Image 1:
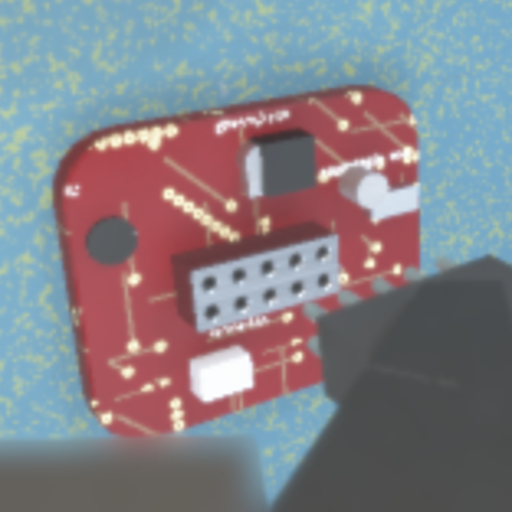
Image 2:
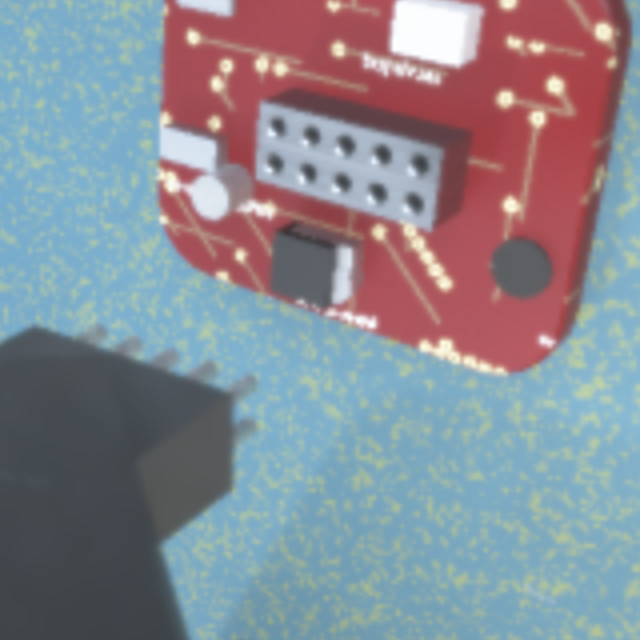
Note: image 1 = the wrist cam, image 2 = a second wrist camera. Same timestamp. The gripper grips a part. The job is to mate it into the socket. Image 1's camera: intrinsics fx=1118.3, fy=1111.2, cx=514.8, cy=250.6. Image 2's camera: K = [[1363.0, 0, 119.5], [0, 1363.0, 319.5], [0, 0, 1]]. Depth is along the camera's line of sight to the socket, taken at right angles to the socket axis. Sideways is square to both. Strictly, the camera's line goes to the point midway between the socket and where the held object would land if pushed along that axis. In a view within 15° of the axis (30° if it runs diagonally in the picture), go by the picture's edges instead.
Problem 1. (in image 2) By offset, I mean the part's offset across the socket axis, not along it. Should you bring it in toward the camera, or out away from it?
In toward the camera
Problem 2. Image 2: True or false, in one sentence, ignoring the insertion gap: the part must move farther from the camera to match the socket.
False, it must not move farther from the camera.
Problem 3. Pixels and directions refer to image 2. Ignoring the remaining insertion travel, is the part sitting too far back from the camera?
Yes.
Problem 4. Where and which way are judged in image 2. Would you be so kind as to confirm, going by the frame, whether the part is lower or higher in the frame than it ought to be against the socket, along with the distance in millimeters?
Lower, 11.5 mm
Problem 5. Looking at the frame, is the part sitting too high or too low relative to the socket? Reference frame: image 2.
Too low
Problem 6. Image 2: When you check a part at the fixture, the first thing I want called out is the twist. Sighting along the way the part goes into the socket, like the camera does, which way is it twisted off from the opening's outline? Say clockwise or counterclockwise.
counterclockwise
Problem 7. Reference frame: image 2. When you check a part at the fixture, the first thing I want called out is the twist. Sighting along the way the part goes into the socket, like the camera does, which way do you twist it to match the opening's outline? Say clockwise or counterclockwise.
clockwise
